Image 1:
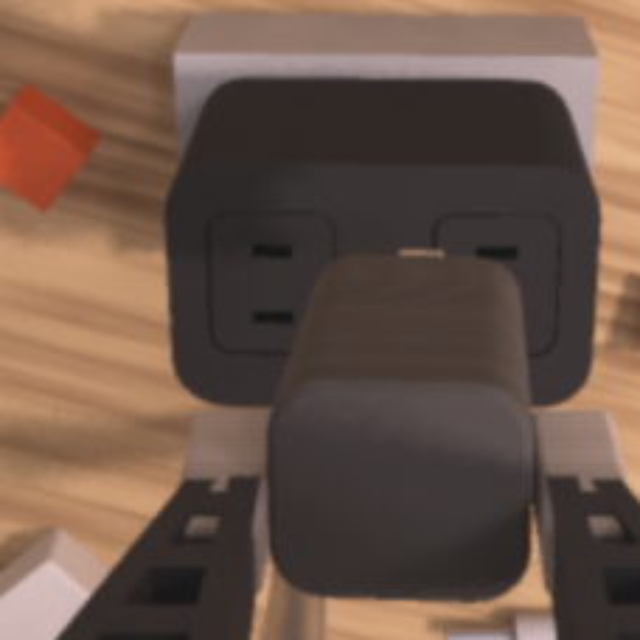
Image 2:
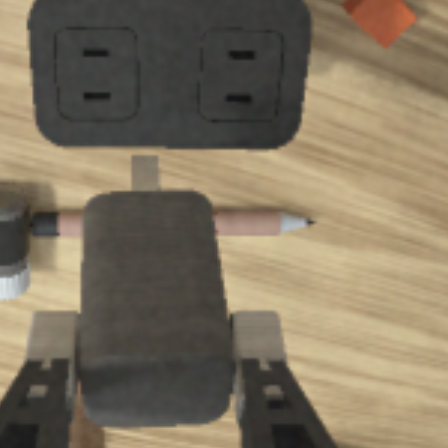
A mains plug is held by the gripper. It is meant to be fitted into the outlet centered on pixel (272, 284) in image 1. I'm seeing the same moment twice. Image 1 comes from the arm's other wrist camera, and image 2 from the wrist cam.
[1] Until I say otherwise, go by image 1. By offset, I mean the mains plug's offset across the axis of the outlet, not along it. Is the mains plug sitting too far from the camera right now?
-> No

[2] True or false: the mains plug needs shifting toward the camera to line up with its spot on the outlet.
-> False

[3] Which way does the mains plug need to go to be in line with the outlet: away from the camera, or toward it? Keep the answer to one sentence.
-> It needs to go away from the camera.

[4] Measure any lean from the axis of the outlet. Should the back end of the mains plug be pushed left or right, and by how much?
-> Right, 4°

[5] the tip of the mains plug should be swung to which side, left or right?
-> left

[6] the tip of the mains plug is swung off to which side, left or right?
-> right

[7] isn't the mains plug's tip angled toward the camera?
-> no

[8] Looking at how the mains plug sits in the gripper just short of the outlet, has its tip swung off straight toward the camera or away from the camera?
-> Its tip has swung 8° away from the camera.

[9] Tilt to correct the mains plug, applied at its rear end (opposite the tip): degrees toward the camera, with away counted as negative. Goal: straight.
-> -8°

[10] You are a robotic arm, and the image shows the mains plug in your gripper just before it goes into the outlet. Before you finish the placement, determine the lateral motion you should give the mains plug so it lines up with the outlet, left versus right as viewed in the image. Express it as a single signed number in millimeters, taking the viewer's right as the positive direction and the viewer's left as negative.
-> -23.9 mm
